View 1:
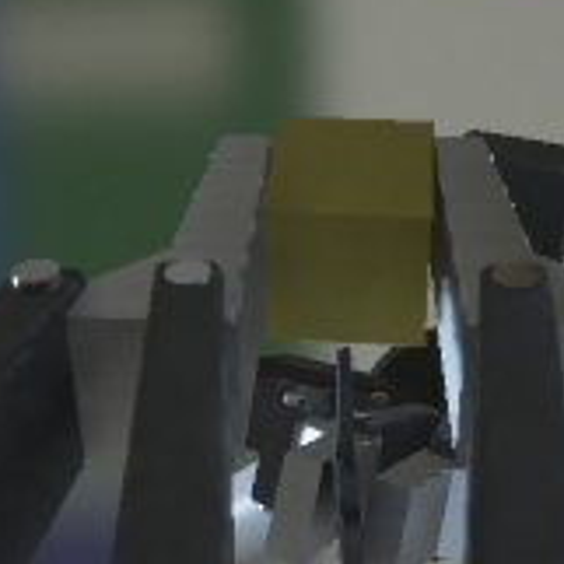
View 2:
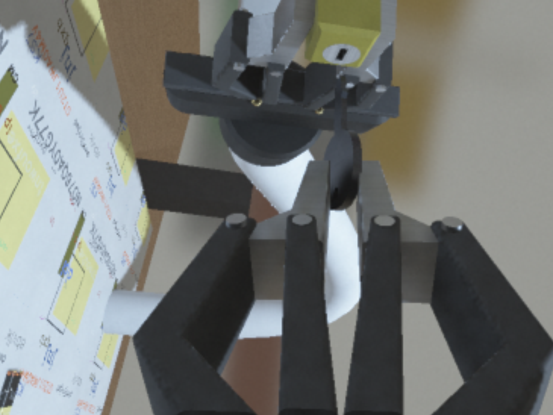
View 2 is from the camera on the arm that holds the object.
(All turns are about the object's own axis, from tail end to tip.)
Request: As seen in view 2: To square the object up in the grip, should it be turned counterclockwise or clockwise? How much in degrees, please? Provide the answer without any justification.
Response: 24° counterclockwise
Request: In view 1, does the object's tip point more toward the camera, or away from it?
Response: Toward
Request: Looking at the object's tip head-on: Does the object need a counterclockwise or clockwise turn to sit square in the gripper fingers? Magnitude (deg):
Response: 24° clockwise
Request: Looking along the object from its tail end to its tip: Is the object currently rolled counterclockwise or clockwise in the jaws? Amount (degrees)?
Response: 24° clockwise
